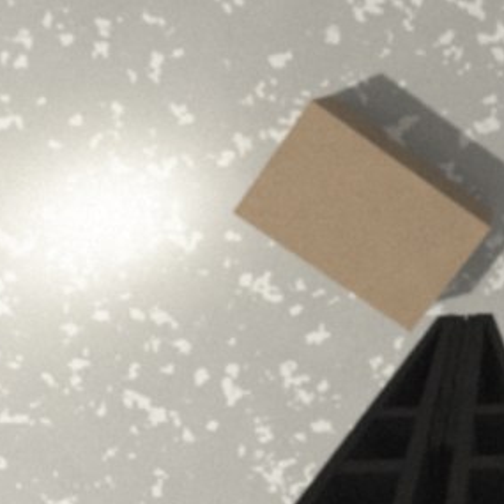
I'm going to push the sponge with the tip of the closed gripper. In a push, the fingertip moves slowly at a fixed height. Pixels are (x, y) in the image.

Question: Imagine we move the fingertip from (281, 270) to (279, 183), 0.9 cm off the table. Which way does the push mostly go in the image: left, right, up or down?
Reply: up

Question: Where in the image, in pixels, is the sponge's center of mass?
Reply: (370, 211)

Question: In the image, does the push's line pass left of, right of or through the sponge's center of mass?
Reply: Left of it

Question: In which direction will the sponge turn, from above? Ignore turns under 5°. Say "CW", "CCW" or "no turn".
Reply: CW
